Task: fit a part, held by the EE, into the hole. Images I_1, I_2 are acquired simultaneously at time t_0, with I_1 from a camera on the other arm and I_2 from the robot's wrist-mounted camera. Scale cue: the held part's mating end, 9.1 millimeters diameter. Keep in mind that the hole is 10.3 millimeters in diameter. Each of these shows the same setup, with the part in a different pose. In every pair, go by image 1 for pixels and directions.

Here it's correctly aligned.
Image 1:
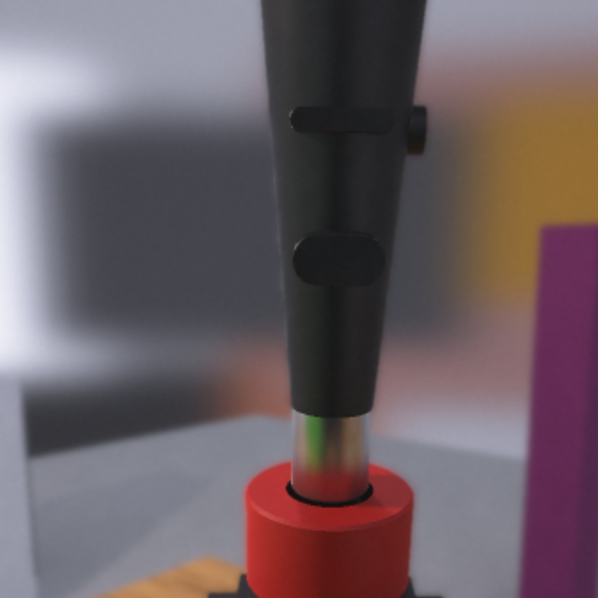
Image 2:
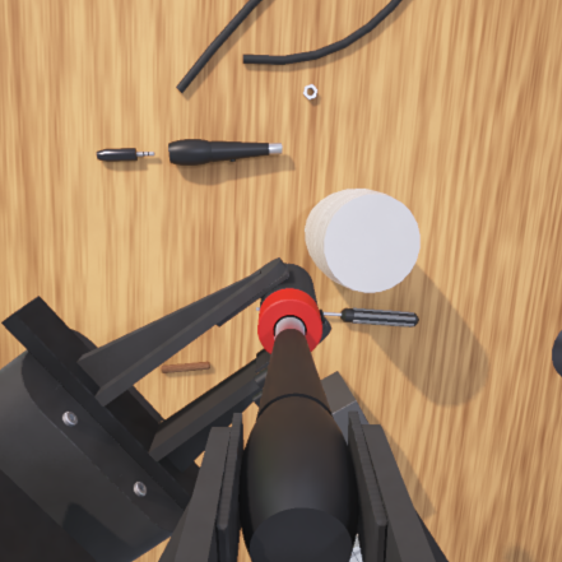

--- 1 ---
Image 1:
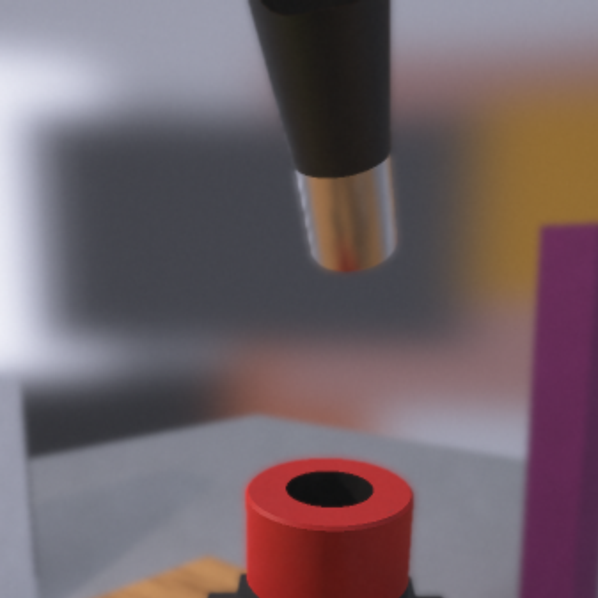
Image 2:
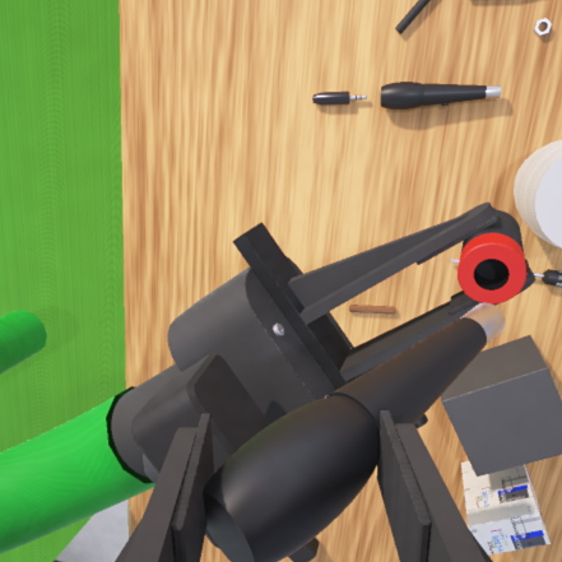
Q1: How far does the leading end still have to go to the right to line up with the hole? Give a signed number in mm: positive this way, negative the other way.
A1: -2
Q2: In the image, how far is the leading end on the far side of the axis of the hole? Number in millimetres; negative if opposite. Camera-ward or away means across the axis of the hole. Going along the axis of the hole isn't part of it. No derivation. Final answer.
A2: -1
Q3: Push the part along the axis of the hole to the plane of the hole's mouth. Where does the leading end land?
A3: (345, 492)
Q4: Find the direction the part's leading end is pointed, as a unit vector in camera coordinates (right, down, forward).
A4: [0.16, 0.69, 0.70]
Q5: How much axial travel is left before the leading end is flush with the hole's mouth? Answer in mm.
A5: 28 mm

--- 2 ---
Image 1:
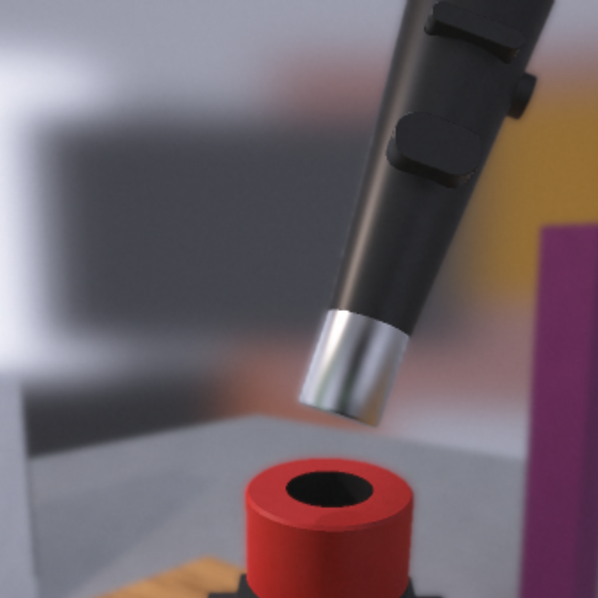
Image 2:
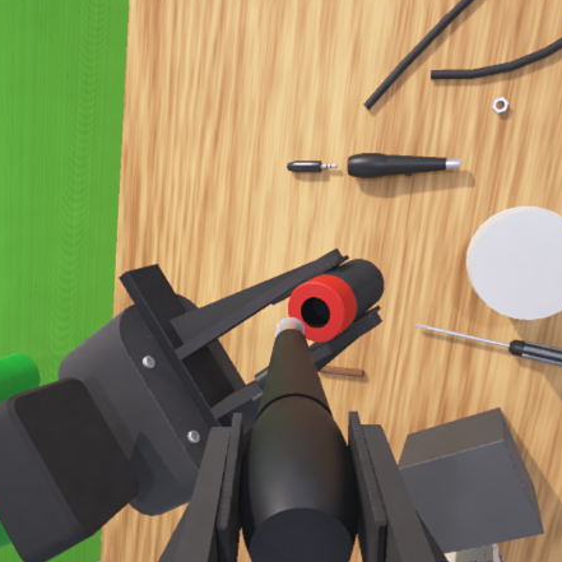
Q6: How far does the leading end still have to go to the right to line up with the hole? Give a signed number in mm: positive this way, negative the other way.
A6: -1
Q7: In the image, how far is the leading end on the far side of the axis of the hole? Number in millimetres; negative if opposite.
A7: -5
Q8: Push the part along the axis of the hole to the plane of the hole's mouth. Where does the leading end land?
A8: (335, 506)
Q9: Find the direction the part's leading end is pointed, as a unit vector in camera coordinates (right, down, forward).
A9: [-0.32, 0.95, -0.02]
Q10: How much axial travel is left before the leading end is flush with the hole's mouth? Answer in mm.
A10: 11 mm

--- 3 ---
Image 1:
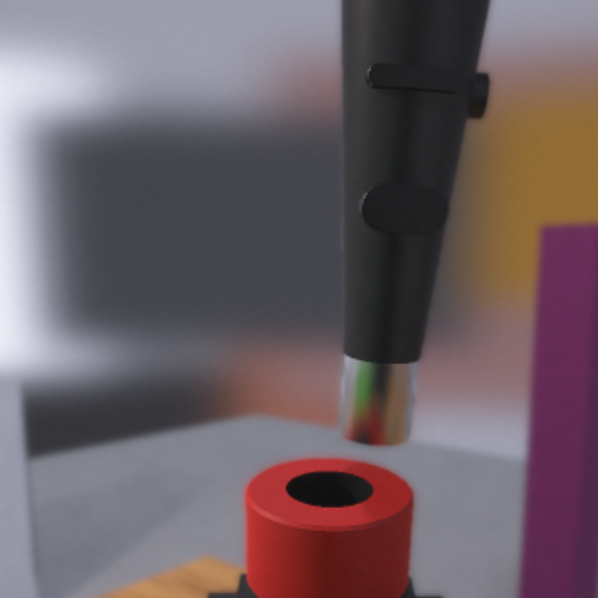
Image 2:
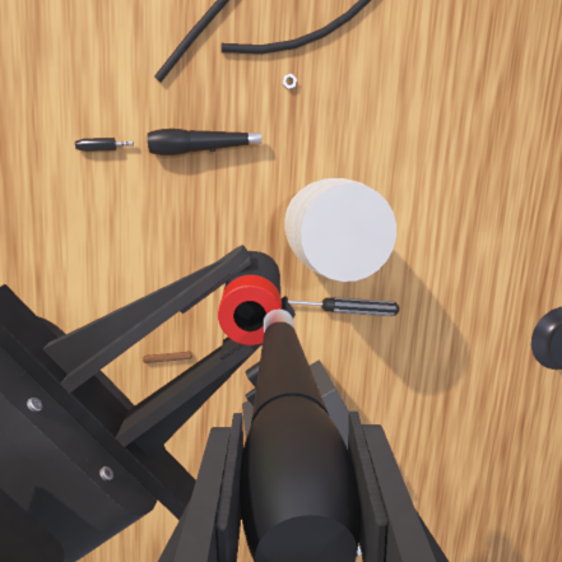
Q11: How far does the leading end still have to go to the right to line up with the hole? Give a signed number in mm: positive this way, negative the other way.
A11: -5
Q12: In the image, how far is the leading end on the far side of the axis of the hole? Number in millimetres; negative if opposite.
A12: 7
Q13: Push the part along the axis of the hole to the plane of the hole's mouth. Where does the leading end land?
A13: (372, 466)
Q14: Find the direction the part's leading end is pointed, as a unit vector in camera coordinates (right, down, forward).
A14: [-0.06, 0.94, 0.32]
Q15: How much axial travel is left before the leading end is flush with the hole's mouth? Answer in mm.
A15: 4 mm

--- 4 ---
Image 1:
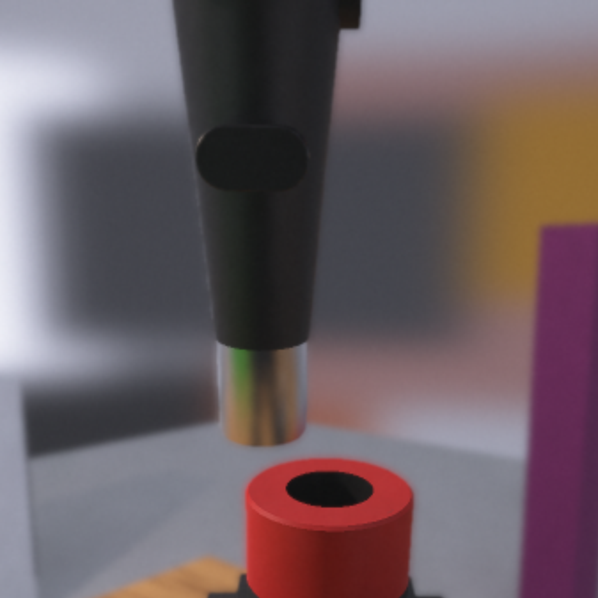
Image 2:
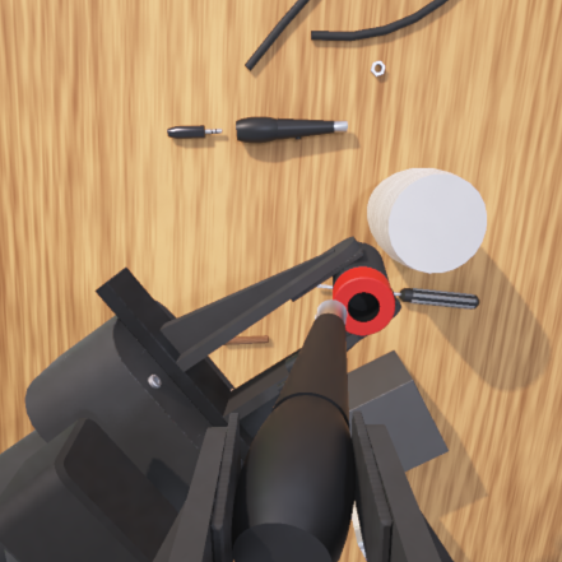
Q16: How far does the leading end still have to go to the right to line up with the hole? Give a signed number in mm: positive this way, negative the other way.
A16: 7
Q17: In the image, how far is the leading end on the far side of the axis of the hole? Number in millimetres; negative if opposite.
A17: -7
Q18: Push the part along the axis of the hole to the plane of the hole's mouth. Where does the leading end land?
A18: (264, 513)
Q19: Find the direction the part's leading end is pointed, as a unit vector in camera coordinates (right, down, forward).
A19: [-0.02, 0.90, 0.43]
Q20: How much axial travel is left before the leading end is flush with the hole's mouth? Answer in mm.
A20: 10 mm

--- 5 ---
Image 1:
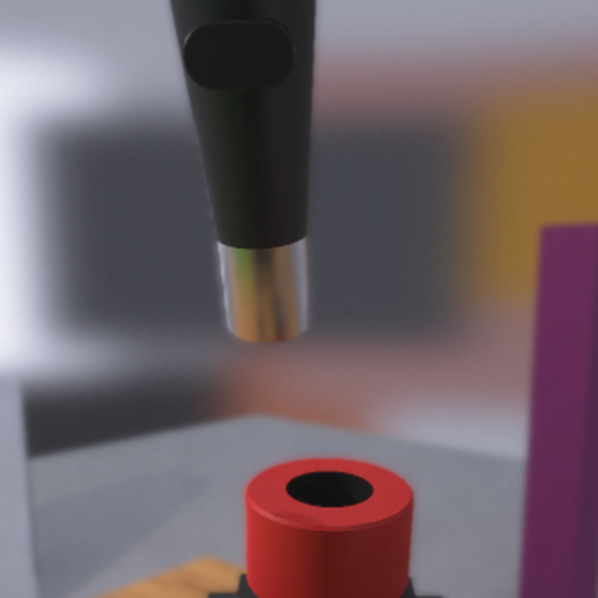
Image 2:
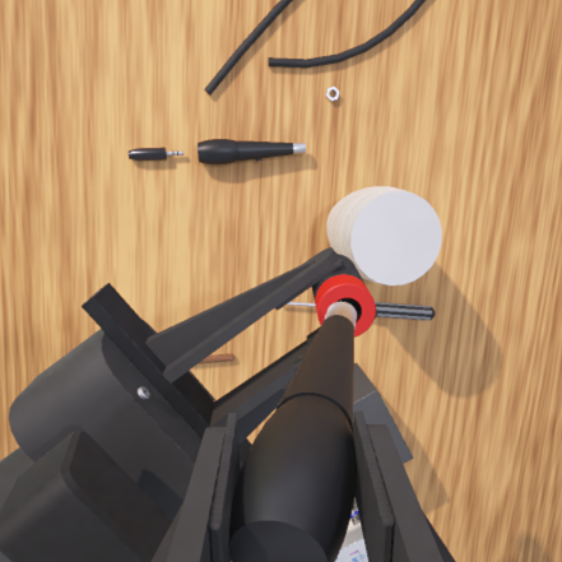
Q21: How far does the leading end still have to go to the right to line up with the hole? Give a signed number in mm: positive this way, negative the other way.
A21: 7
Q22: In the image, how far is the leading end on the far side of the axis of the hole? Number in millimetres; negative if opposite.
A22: 0
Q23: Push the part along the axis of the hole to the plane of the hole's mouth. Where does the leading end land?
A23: (269, 486)
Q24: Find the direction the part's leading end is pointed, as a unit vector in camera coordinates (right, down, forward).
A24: [0.04, 0.84, 0.54]
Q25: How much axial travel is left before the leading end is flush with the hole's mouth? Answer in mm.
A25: 19 mm
